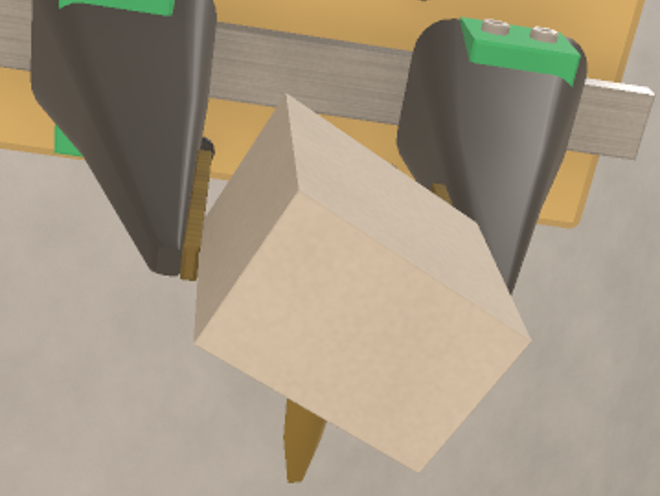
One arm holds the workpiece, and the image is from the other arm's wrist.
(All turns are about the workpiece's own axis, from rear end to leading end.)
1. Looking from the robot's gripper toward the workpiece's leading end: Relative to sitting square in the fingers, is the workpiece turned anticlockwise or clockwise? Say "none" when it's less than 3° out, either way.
Anticlockwise
